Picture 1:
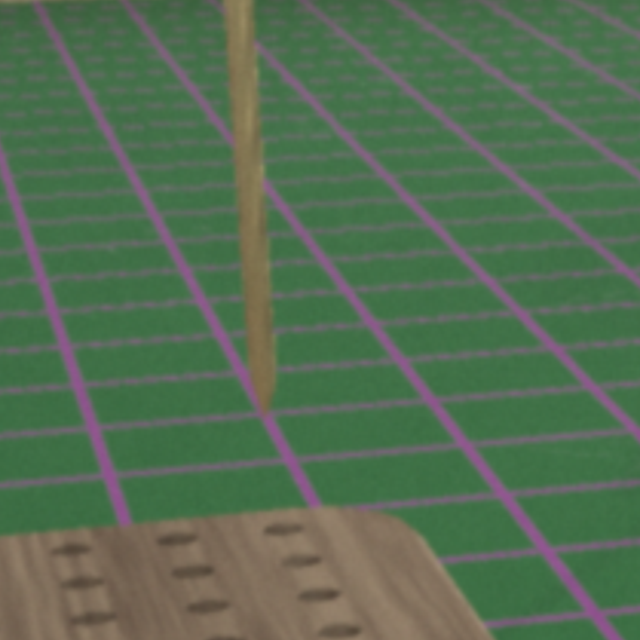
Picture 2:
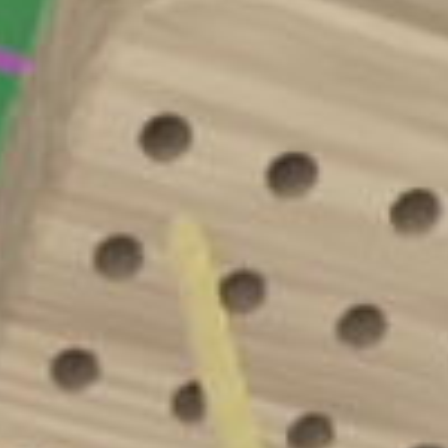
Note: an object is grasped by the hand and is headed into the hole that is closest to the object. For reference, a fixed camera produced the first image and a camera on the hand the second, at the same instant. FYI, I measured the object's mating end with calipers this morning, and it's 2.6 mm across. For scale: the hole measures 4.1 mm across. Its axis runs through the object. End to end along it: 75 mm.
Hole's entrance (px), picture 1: (281, 528)
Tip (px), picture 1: (265, 417)
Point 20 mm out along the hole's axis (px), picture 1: (269, 335)
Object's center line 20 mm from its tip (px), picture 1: (252, 218)
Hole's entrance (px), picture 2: (165, 139)
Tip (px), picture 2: (178, 214)
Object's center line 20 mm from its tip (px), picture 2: (211, 341)
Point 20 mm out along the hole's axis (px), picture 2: (195, 252)
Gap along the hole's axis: 11.7 mm
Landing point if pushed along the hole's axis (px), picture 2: (161, 150)
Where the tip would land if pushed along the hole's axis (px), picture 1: (272, 529)
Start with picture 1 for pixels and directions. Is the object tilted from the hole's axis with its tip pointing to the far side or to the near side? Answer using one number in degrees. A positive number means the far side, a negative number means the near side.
0.0
